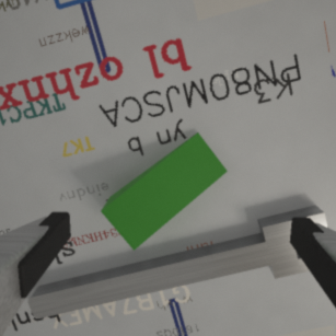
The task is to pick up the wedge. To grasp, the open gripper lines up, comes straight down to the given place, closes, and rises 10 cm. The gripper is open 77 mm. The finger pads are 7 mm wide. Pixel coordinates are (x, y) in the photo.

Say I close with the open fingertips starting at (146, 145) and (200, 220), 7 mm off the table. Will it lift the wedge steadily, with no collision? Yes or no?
Yes
